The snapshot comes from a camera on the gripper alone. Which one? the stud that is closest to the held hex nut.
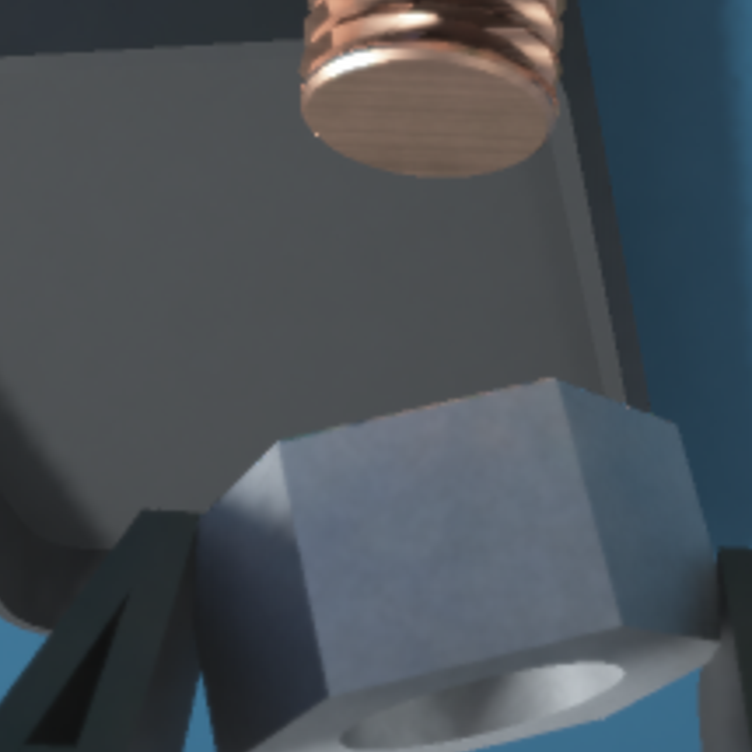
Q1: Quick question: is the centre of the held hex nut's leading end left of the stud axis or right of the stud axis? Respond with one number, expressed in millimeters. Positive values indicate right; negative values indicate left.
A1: 2.2

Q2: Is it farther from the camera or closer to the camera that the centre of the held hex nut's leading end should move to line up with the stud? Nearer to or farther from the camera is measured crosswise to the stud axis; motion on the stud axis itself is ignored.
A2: Closer

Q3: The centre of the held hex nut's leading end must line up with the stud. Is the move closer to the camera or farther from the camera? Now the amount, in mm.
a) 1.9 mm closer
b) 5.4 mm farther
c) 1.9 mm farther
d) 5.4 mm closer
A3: d

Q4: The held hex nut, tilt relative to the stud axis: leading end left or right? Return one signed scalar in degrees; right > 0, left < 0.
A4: -17

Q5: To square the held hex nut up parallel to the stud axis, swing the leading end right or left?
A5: Right

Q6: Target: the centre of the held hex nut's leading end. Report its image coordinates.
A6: [428, 479]

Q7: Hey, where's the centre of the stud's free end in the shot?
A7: [427, 121]

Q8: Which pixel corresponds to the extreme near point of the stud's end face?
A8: [431, 59]

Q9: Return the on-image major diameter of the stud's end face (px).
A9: 241

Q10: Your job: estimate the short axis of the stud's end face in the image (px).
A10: 116

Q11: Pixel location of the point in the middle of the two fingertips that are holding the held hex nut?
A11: [455, 605]

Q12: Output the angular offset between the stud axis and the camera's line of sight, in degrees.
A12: 61

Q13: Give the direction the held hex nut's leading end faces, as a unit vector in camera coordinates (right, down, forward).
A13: [-0.23, -0.90, 0.36]

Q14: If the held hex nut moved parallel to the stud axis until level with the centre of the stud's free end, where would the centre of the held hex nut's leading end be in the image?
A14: [452, 157]

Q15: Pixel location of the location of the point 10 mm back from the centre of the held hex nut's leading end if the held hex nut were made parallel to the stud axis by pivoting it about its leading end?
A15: [418, 614]
